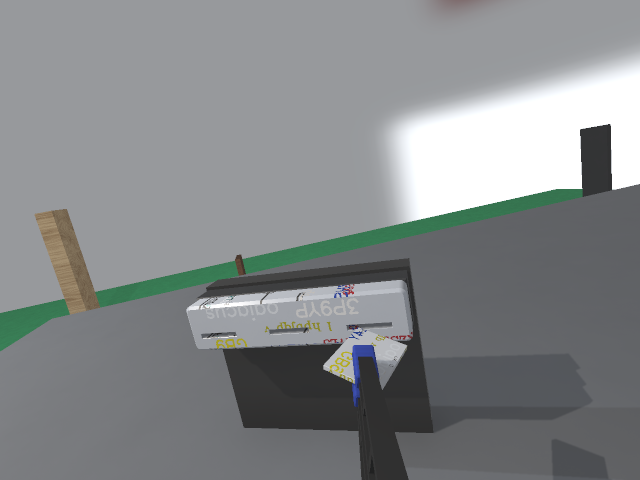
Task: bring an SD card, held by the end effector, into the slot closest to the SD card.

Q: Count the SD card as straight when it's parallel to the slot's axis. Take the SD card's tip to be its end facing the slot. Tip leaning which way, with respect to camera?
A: Toward the camera.

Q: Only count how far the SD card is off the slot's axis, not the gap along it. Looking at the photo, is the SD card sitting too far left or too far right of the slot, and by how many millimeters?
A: Too far right, 7 mm

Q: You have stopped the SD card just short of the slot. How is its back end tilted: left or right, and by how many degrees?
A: Left, 17°

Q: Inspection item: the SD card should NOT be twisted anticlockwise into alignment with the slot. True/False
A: False

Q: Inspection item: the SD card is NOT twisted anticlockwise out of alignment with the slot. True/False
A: True

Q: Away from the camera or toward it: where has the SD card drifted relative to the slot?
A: Toward it

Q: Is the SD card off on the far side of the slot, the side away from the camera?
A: No

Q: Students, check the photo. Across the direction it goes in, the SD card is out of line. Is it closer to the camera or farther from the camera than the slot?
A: Closer
